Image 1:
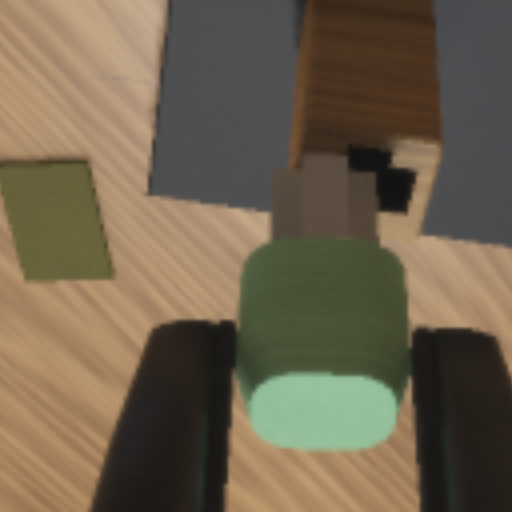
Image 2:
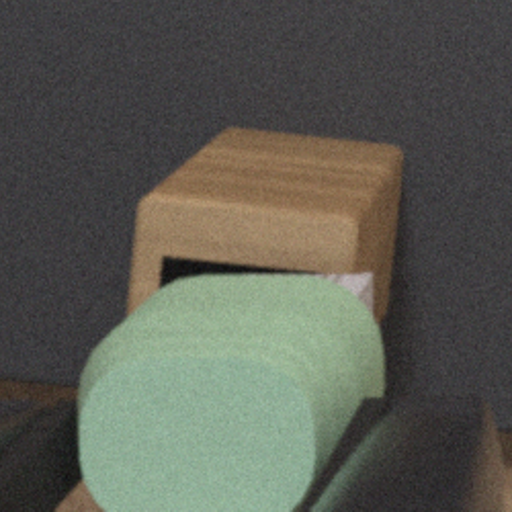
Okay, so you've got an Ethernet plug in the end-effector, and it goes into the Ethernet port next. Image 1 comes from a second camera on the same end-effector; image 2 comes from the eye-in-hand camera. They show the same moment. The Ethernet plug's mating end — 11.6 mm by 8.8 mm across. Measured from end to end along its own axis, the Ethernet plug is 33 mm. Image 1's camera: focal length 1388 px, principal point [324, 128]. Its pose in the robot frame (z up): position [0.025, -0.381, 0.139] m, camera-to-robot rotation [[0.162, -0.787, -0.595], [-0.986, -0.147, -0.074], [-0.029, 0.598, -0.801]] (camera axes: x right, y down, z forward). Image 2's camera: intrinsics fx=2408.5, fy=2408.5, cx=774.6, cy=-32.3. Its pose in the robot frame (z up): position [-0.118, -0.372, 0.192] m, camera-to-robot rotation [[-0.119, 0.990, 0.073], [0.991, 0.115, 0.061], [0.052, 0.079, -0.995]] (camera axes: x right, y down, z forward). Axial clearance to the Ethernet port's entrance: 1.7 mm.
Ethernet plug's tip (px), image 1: [323, 191]
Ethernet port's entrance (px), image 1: [362, 185]
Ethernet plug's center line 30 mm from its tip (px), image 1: [323, 387]
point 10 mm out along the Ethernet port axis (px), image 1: [361, 243]
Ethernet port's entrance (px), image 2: [237, 309]
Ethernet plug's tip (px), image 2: [294, 317]
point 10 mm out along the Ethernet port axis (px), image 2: [213, 340]
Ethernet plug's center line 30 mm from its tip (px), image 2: [208, 429]
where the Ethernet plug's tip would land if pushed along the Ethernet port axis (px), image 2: [298, 312]
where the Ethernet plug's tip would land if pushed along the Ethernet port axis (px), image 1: [323, 181]

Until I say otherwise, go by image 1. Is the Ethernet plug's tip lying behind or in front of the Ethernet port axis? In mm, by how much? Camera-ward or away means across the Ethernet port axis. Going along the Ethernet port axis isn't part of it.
in front, 0.4 mm

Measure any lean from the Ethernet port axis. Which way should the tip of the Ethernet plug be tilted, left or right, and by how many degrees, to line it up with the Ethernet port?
Right, 2 degrees

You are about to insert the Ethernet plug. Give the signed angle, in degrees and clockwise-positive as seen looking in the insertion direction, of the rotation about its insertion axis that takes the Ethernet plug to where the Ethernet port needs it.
+7°

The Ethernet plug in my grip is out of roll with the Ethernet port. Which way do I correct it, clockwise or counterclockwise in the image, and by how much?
Clockwise, by 7°.

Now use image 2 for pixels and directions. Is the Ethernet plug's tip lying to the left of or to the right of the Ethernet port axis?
right

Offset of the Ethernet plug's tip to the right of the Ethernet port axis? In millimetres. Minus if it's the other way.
4.5
